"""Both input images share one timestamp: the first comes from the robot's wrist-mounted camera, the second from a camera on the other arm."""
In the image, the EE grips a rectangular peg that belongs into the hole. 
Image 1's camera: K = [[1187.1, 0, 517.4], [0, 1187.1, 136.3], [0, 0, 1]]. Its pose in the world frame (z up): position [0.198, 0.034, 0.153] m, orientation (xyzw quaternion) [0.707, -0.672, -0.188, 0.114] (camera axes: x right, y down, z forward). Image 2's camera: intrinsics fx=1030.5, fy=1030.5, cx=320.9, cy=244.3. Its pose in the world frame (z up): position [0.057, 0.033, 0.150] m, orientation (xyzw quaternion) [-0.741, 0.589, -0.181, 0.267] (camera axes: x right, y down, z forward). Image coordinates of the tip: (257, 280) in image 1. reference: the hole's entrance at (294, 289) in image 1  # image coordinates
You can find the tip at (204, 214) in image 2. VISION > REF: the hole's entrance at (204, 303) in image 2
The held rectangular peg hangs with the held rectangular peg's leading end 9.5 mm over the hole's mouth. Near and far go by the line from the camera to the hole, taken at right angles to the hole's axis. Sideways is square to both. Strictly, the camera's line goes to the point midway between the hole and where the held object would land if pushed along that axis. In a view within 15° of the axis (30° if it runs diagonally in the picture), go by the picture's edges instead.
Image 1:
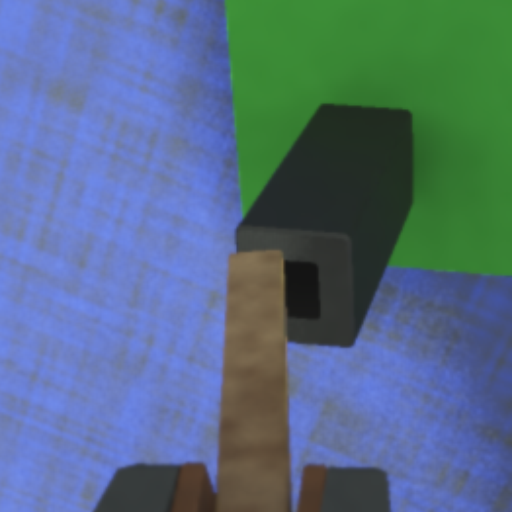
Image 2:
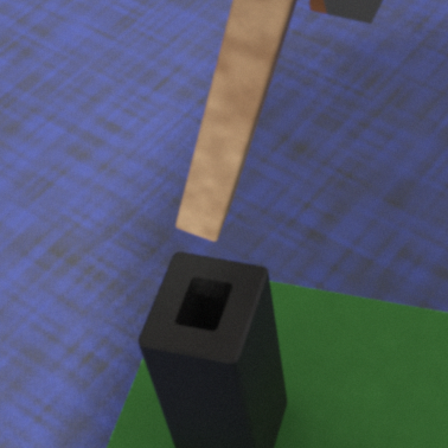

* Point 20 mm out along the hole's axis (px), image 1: (237, 396)
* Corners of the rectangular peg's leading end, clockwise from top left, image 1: (232, 254), (277, 251), (281, 305), (237, 308)
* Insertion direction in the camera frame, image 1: [0.11, -0.41, 0.90]
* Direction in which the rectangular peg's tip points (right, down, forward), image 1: [-0.19, -0.39, 0.90]
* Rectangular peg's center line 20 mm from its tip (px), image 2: (234, 110)
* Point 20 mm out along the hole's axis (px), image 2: (180, 204)
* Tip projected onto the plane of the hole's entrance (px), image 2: (213, 259)
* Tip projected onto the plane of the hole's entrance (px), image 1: (284, 235)
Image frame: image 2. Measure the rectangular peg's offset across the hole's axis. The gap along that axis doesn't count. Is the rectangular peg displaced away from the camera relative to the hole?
Yes
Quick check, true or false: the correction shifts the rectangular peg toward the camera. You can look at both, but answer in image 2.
True
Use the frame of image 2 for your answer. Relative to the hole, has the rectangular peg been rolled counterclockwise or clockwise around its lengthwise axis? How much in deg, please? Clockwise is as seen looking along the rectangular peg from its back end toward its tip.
0°
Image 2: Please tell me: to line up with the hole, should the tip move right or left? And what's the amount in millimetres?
2.5 mm left
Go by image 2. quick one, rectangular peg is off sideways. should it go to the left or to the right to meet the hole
to the left
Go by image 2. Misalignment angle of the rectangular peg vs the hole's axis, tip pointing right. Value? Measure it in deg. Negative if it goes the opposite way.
-16
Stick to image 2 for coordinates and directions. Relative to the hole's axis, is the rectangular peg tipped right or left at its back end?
Right
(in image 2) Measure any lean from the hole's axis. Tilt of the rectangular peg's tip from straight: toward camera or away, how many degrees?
Away, 7°
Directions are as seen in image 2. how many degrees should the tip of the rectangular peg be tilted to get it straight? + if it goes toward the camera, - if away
+7°
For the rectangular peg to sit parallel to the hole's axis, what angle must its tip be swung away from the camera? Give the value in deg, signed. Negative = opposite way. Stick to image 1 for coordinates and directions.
-10
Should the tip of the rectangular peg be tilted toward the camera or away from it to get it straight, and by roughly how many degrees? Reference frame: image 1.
Toward the camera, 10°
